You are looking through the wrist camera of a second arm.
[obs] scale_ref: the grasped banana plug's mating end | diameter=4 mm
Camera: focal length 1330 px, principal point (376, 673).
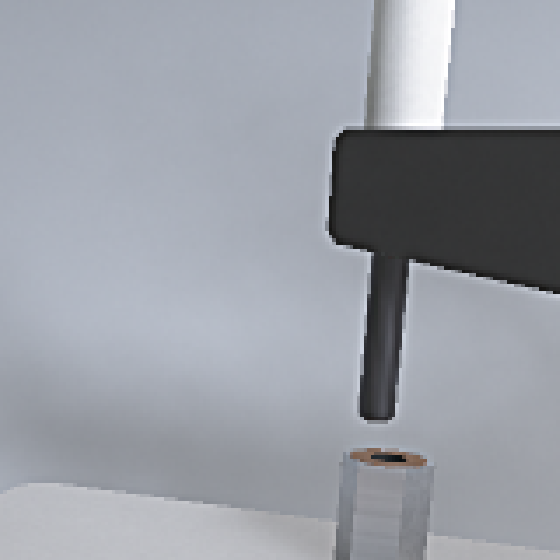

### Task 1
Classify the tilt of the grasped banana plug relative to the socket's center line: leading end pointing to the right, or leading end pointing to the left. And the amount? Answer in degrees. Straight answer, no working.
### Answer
0 degrees
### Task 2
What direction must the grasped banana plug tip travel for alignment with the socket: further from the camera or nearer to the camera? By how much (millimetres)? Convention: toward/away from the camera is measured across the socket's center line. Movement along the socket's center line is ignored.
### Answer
Further, 2.1 mm
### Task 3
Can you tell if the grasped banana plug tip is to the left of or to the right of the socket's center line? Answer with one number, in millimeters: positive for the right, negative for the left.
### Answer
-1.8
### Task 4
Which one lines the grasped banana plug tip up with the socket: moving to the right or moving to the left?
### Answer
Right
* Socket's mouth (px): (389, 458)
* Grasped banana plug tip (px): (376, 419)
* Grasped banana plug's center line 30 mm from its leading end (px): (403, 118)
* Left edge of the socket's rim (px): (370, 456)
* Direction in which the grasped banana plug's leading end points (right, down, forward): [-0.09, 0.93, 0.37]
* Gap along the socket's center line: 4.5 mm
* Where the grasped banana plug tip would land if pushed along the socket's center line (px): (372, 460)
